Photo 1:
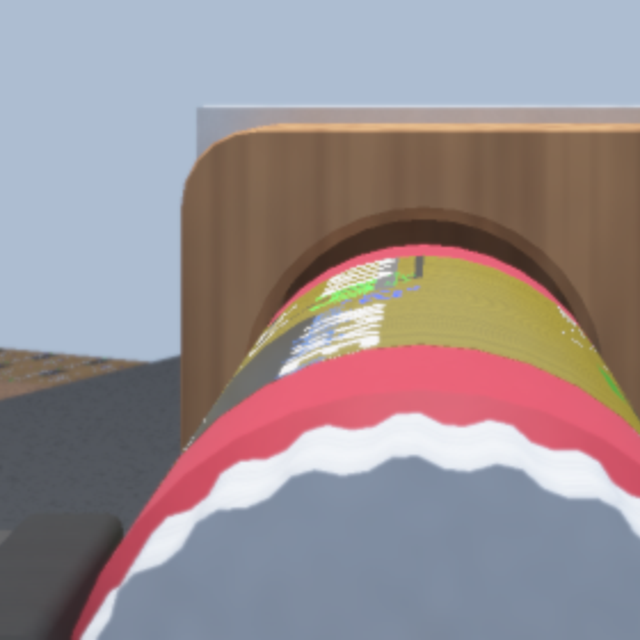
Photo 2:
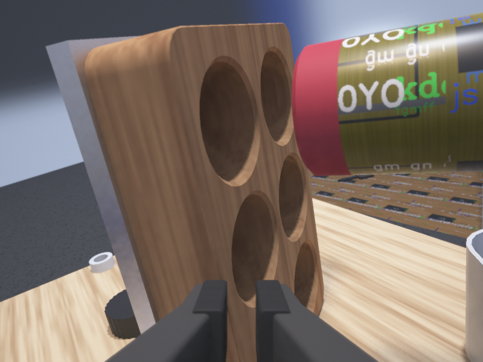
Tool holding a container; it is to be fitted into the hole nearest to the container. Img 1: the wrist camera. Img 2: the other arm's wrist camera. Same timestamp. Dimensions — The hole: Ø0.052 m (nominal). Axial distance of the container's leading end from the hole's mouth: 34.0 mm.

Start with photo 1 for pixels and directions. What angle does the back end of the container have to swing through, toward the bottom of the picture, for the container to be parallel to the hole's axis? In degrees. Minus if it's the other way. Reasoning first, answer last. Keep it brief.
Leading end at x=423, y=432
50 mm back along its center line: x=422, y=538
If it were straight, that would be at x=423, y=538
The difference has a component of 0.6 px toward the bottom of the picture
At about 9.89 px/mm, that's 0.6 / 9.89 = 0.1 mm
Its back end leans asin(0.1 / 50) = 0° that way
Final answer: 0
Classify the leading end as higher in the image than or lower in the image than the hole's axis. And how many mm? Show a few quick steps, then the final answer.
Leading end at x=423, y=432, hole at x=423, y=389
Gap along the axis ≈ 34.0 mm
Pushed straight in, it lands at x=423, y=385
Its miss has a component of 3.8 px toward the top of the picture
Scale that way ≈ 6.51 px/mm
Offset = 3.8 / 6.51 = 0.6 mm
Final answer: higher, 0.6 mm
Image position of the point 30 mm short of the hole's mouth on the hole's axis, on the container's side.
x=423, y=430
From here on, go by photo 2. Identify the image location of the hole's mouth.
x=234, y=122
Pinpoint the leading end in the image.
x=310, y=112
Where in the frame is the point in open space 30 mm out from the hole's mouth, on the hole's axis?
x=300, y=115
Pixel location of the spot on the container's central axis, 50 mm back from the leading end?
x=456, y=97
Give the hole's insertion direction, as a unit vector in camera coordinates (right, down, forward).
[-0.90, 0.03, 0.44]
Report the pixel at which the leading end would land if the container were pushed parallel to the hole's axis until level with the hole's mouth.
x=234, y=121
